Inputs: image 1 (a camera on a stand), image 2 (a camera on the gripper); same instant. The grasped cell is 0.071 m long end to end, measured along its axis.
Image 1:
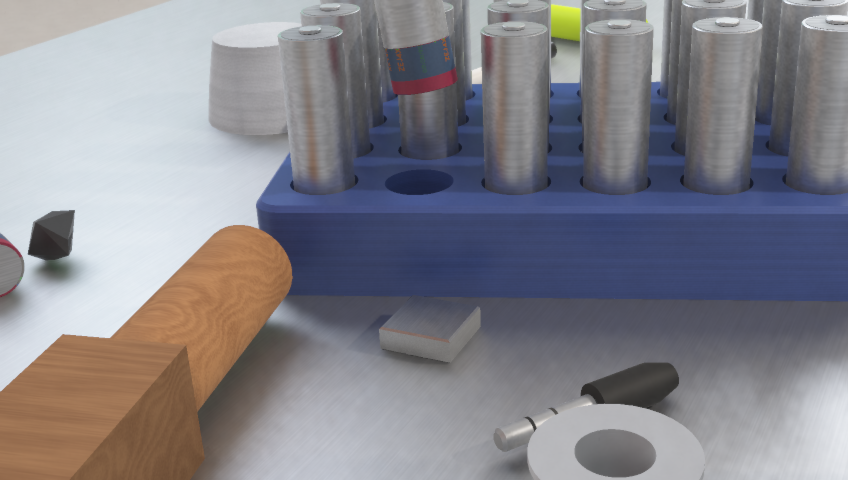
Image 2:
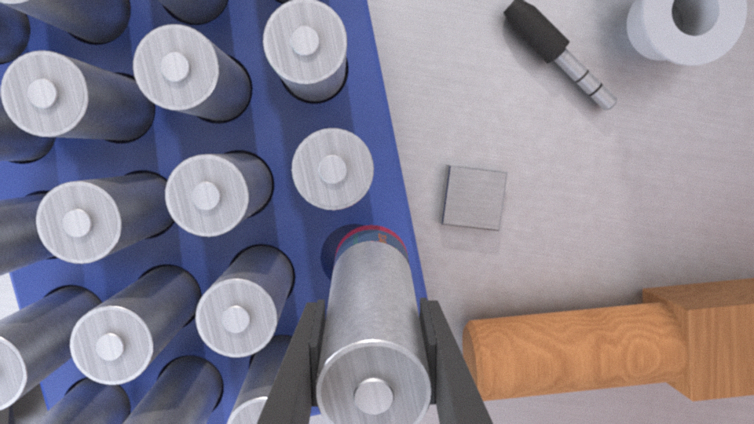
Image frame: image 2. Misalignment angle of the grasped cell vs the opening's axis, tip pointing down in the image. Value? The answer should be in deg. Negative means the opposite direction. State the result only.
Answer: -10
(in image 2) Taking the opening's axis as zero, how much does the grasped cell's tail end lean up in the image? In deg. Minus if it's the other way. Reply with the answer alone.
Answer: -10
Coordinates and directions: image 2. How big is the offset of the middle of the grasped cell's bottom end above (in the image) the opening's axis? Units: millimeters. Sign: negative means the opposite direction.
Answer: 5.5
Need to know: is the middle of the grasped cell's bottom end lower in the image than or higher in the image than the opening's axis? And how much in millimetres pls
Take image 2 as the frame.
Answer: Higher, 5.5 mm
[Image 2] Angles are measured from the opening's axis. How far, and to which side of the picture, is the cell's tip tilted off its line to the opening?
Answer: 3° to the right
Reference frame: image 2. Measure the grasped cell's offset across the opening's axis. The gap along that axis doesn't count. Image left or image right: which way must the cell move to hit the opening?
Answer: Image left
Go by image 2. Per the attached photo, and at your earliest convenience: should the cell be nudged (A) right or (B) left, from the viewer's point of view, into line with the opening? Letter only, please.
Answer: B
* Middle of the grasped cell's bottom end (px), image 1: (425, 86)
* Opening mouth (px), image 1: (419, 181)
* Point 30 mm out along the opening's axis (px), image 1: (414, 96)
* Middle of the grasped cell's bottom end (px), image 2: (371, 259)
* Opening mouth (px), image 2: (354, 257)
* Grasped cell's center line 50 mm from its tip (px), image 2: (372, 341)
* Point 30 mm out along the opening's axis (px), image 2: (356, 274)
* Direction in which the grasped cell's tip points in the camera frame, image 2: [-0.01, -0.27, 0.96]
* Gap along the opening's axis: 34.8 mm
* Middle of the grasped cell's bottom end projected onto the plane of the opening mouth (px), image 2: (366, 241)
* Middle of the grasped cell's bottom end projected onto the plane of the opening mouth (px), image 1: (430, 187)
